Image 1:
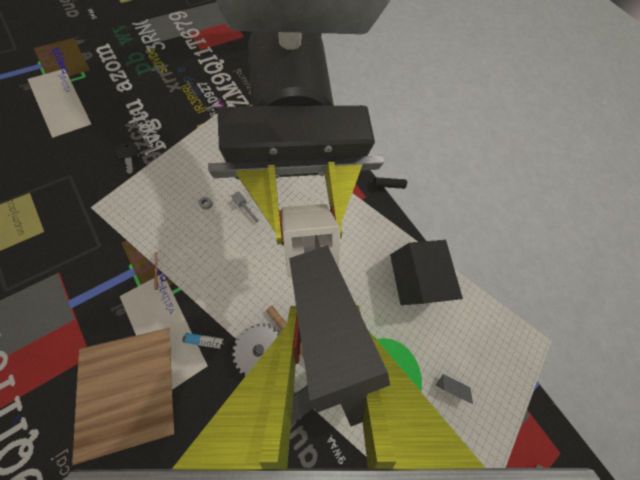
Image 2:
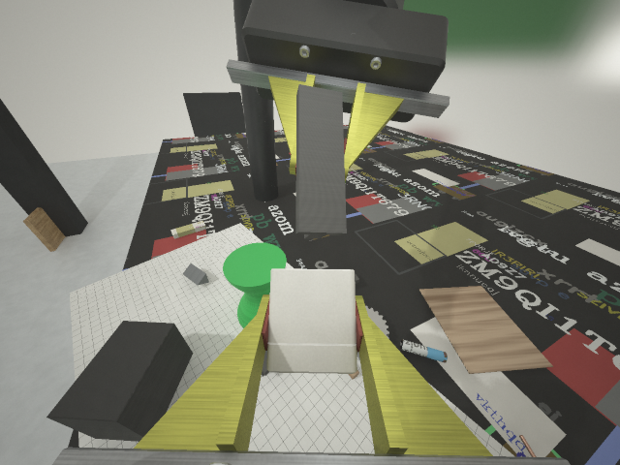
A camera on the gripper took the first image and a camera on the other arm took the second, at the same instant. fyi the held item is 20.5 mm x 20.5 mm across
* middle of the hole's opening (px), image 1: [312, 252]
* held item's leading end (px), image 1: [313, 267]
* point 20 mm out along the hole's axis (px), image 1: [318, 274]
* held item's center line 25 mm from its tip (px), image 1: [323, 299]
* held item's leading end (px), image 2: [316, 235]
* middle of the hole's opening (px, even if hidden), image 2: [312, 270]
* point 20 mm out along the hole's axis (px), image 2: [312, 226]
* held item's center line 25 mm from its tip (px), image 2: [316, 183]
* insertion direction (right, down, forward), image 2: [-0.01, 0.98, -0.19]
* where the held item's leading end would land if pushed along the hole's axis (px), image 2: [316, 270]
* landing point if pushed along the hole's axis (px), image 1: [309, 251]

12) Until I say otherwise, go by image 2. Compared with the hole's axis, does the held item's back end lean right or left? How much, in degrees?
1° left

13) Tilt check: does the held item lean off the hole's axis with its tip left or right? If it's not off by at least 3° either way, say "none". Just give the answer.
none

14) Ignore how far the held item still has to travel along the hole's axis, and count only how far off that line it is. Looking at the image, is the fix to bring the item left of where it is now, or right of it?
The fix is to bring it left.

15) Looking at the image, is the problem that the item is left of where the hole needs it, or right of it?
It's right of it.

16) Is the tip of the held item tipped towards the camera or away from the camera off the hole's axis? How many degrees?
2° away

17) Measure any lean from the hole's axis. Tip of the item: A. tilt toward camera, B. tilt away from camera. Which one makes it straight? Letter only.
A

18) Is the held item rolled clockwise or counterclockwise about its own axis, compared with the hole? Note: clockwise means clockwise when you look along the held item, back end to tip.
counterclockwise

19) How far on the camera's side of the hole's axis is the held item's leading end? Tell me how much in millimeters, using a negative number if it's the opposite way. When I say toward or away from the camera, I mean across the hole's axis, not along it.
1.1

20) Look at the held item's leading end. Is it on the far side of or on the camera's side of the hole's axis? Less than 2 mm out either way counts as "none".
none

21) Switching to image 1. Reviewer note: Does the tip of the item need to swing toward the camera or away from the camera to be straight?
The tip needs to swing 2° toward the camera.

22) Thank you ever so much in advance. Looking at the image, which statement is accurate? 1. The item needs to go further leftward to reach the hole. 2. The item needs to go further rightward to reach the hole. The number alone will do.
2
